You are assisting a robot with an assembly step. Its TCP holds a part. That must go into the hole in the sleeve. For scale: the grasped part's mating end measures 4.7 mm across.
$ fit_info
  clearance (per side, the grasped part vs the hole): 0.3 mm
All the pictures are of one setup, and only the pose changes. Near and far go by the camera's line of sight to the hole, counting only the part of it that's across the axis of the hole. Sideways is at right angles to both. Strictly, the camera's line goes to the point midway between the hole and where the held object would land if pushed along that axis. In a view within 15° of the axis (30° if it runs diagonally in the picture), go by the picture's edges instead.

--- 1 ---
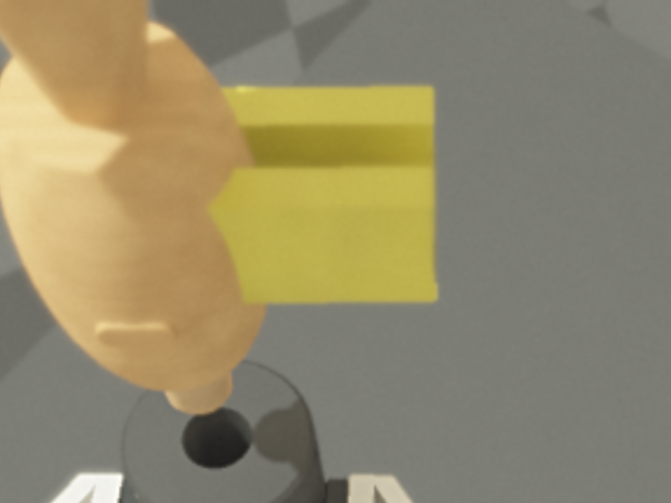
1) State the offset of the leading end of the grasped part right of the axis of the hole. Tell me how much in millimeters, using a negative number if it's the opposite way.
0.0

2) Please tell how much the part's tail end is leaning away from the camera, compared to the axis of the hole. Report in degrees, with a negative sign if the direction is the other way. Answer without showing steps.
0.0

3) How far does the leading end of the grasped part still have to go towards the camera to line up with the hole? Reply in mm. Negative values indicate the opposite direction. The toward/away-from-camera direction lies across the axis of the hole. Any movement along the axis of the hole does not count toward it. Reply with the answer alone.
0.0

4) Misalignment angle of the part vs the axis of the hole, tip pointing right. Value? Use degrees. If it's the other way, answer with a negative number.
0.0
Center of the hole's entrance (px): [217, 437]

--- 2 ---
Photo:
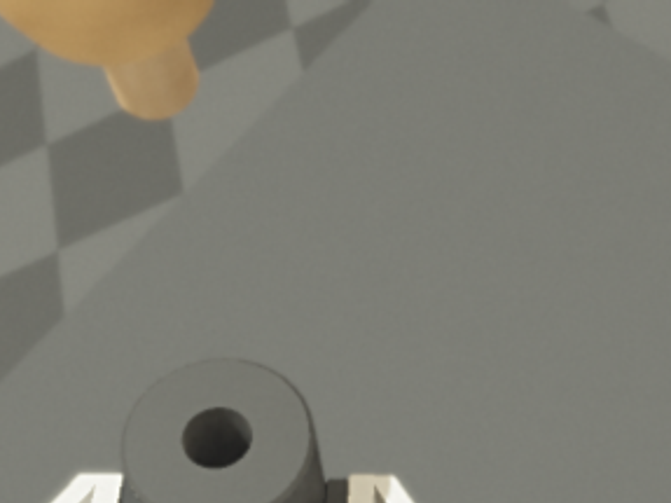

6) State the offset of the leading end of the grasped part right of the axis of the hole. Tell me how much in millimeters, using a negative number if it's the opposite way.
3.0

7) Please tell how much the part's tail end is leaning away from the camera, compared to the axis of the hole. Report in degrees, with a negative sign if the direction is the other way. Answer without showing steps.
-4.0

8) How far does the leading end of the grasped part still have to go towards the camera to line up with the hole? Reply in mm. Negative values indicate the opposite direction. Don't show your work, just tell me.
4.7

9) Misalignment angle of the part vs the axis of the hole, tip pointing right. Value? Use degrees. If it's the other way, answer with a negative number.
4.0
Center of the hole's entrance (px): [217, 437]

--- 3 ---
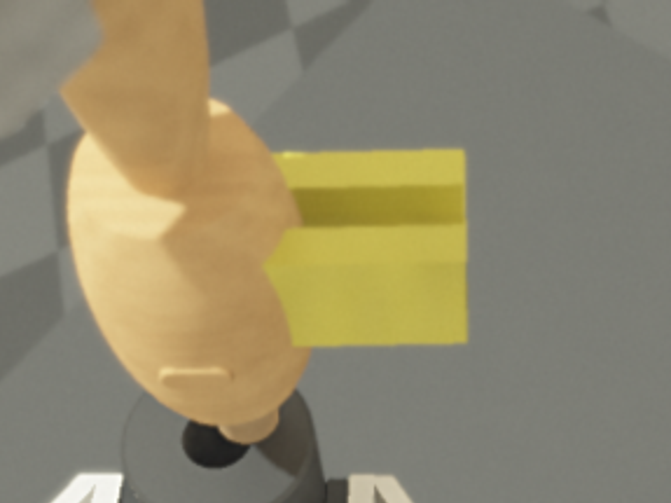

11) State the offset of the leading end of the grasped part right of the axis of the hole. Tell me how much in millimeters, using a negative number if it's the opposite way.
2.7

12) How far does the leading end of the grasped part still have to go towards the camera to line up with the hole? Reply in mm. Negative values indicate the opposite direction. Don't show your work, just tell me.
0.8

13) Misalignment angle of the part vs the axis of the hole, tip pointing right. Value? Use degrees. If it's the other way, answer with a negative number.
1.2
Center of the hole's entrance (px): [217, 437]

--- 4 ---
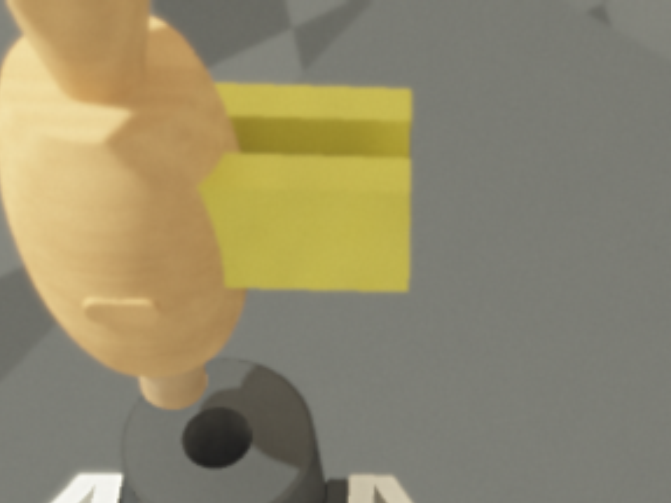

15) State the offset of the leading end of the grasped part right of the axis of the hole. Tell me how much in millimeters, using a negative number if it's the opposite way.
-1.6

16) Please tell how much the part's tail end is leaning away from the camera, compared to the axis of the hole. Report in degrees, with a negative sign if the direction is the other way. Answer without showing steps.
3.1

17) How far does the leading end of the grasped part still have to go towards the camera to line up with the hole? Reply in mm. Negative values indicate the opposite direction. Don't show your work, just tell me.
2.6

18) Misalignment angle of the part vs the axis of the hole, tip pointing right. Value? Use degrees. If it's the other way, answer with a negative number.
-4.1
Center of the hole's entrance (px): [217, 437]

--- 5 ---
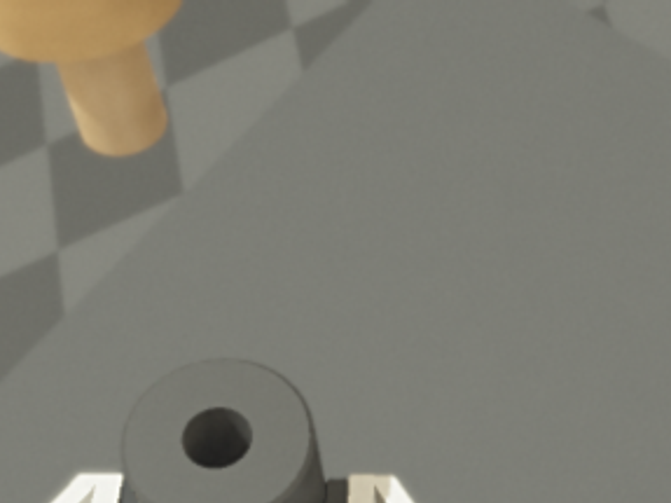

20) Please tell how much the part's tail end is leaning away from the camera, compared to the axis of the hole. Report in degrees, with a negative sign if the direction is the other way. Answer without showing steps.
10.6

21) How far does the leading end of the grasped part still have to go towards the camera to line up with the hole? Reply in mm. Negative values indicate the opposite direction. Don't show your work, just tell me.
2.7

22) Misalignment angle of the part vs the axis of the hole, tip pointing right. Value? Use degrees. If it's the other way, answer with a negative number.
0.2
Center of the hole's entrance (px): [217, 437]

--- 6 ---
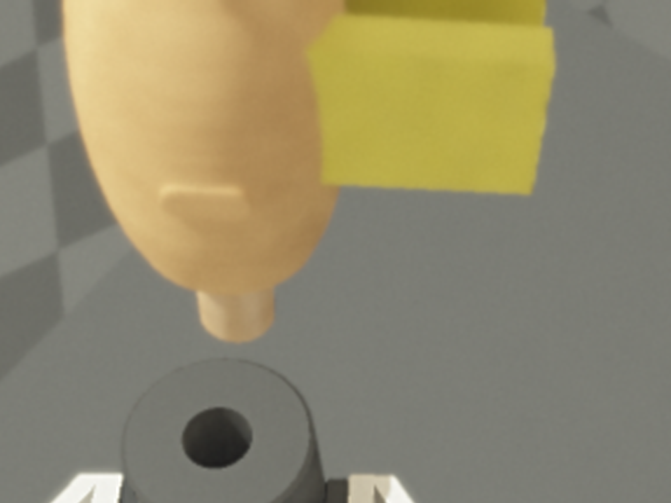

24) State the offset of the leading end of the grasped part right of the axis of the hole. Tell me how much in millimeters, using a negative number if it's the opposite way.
3.9

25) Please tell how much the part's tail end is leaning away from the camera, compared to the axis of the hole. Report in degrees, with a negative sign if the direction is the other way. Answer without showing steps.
3.8

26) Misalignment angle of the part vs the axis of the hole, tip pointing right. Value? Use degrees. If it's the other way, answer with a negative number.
-6.0
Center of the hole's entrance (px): [217, 437]

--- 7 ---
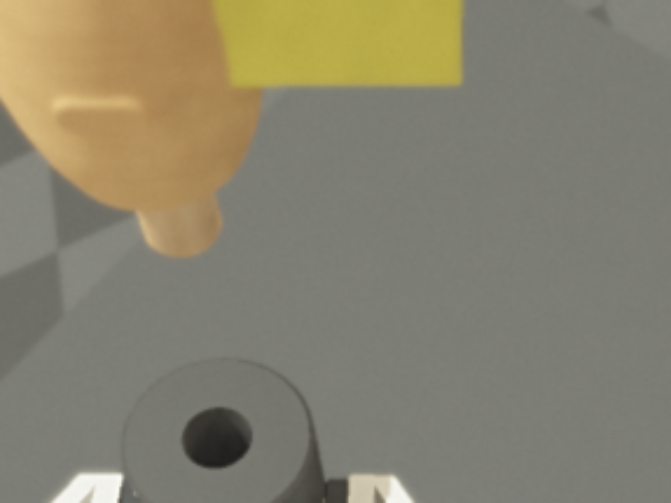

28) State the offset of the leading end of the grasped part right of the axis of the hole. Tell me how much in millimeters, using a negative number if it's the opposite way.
2.1

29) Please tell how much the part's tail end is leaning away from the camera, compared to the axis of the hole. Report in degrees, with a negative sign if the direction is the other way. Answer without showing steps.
0.0

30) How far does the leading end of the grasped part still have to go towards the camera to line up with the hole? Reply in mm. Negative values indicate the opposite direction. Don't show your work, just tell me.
1.7

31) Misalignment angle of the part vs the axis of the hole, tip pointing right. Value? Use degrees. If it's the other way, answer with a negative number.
0.0
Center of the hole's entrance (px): [217, 437]

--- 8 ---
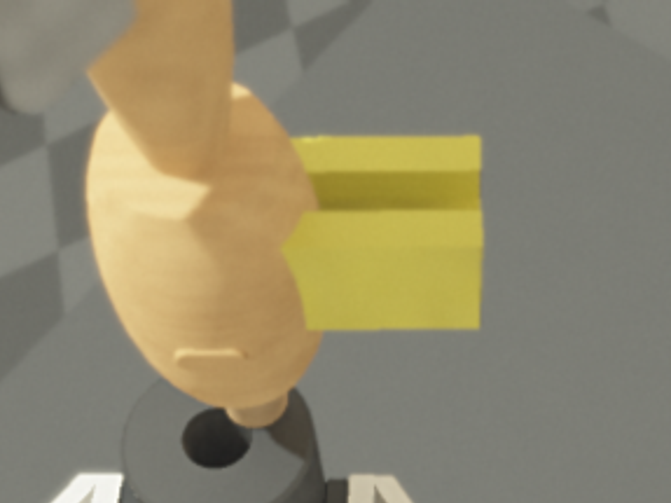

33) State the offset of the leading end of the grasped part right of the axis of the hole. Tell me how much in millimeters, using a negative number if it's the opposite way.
3.6

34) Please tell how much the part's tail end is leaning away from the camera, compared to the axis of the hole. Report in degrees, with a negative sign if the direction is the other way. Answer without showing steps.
-0.2

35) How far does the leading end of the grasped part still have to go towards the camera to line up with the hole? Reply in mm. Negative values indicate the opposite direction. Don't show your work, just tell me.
2.0

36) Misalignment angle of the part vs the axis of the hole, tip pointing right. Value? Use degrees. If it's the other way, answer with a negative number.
0.2
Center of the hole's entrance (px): [217, 437]
